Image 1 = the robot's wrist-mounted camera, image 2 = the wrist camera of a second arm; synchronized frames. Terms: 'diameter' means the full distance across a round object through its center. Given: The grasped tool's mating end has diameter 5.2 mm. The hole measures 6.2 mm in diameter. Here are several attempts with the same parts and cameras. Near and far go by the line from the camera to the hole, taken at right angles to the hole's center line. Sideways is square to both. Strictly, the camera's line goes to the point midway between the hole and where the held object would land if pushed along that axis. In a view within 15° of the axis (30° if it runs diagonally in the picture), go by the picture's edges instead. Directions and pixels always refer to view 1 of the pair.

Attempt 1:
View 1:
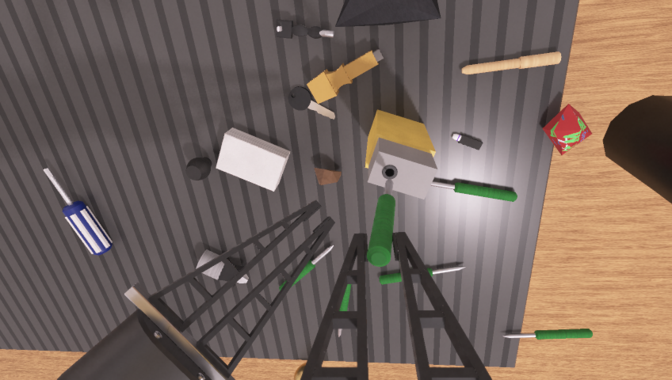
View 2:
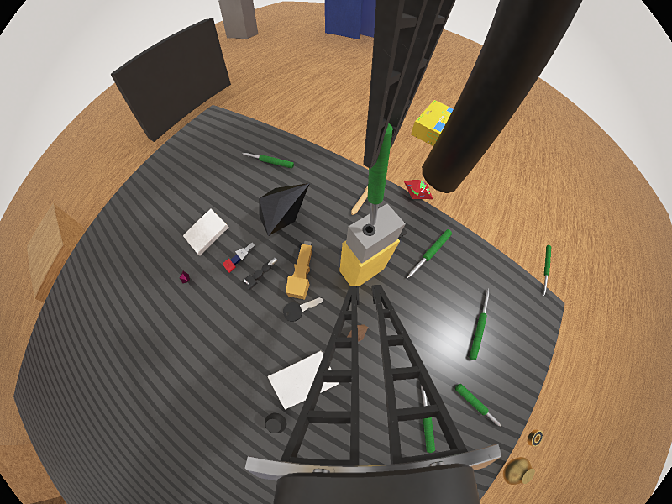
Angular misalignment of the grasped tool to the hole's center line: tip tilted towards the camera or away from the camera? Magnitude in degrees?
away, 4 deg
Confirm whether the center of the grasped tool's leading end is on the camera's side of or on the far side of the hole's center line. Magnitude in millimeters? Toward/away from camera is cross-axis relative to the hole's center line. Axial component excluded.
far side, 2 mm
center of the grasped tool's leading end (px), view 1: (389, 179)

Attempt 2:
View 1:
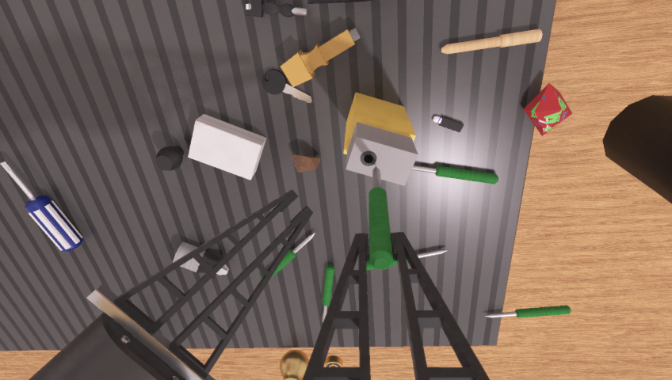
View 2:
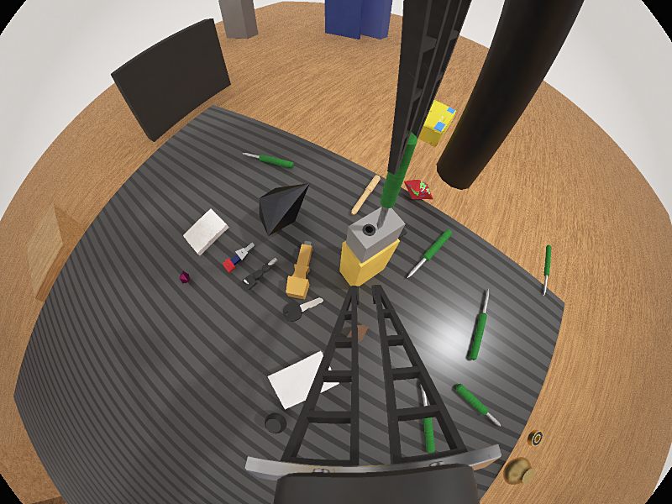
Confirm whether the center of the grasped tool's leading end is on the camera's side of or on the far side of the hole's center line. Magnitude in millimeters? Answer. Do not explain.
far side, 6 mm
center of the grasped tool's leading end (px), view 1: (376, 166)

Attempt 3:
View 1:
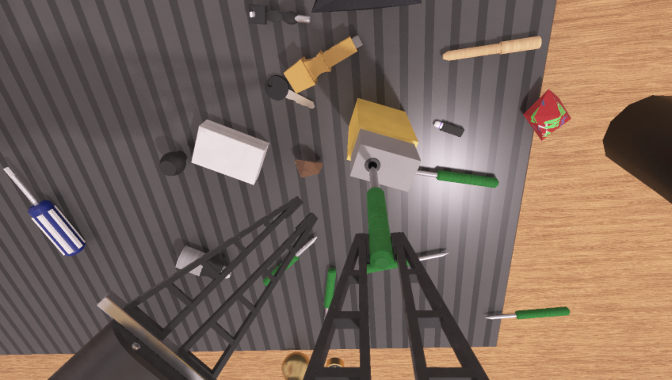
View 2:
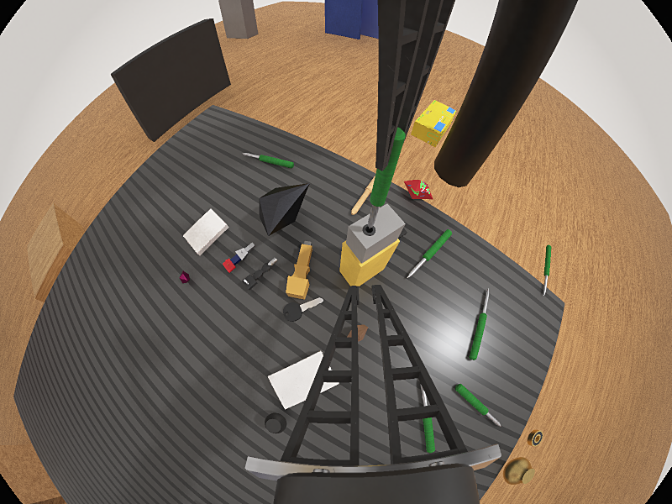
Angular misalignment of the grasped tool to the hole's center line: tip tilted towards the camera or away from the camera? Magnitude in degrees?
0 deg
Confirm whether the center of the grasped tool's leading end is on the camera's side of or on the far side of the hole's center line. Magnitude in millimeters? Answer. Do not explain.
0 mm
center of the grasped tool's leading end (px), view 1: (372, 166)

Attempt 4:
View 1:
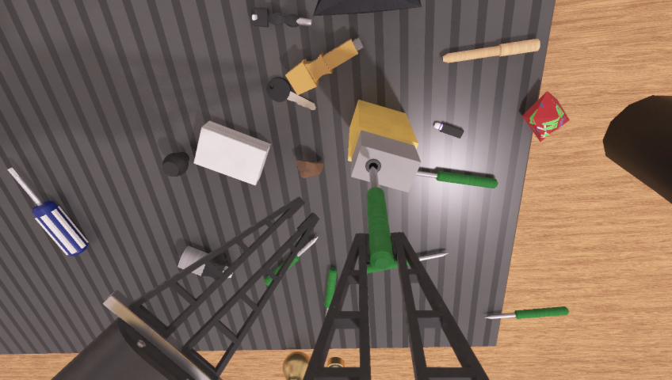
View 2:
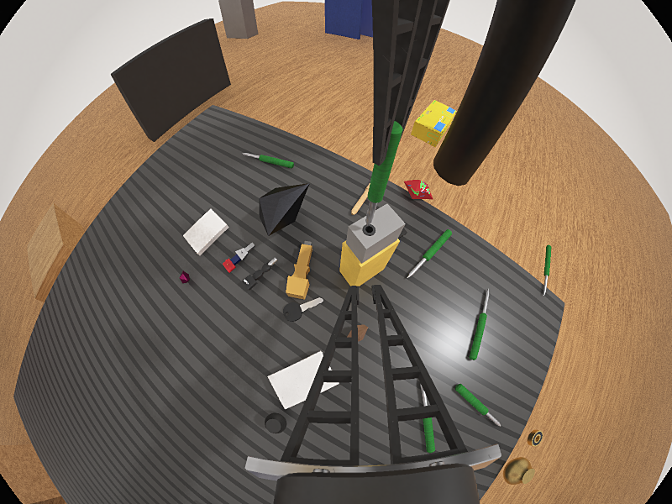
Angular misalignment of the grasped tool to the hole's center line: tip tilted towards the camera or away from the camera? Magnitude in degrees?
0 deg
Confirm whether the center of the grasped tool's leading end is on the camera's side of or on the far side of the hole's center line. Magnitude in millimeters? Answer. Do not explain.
camera's side, 2 mm
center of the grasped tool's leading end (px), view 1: (372, 166)

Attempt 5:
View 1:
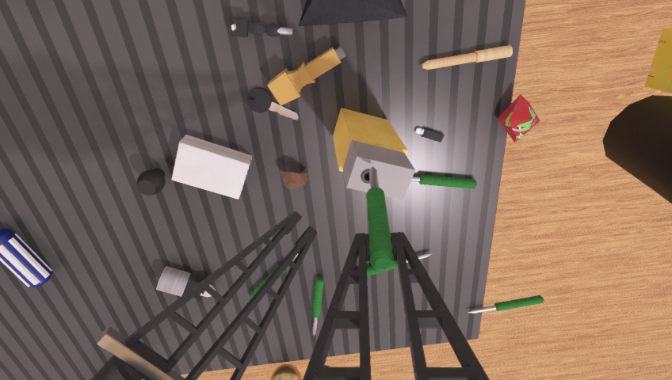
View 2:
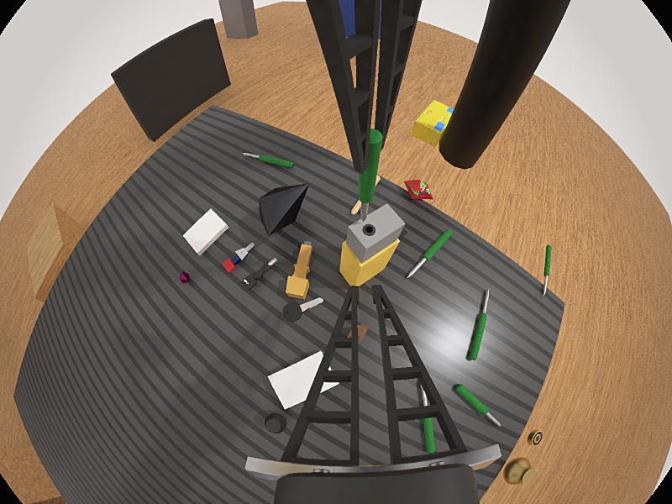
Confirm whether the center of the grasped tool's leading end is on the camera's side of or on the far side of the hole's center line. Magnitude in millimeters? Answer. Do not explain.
camera's side, 7 mm
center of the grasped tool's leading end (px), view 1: (372, 166)
